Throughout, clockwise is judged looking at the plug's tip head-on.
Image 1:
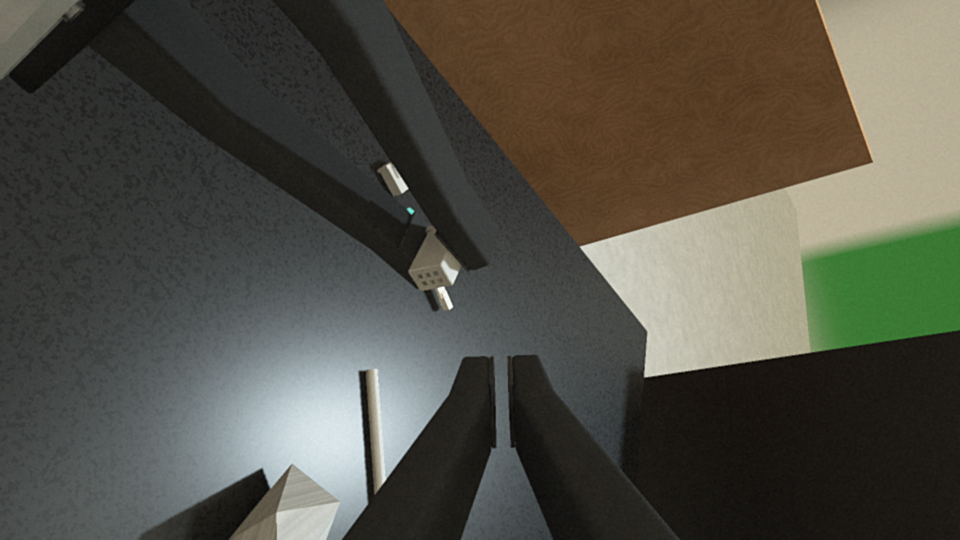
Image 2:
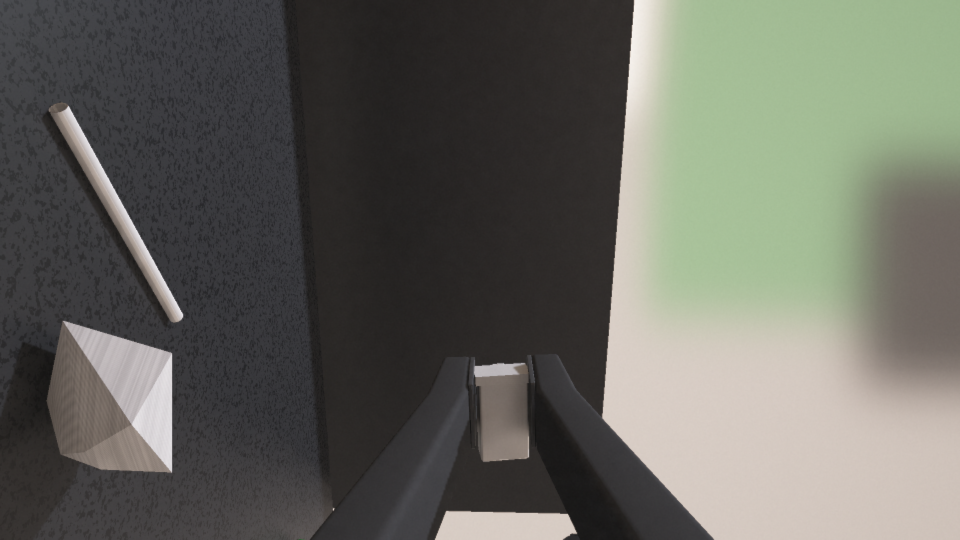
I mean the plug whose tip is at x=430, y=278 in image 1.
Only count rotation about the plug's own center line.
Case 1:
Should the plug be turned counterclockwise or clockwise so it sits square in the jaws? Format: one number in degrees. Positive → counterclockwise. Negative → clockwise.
8
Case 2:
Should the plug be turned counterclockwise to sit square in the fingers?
yes
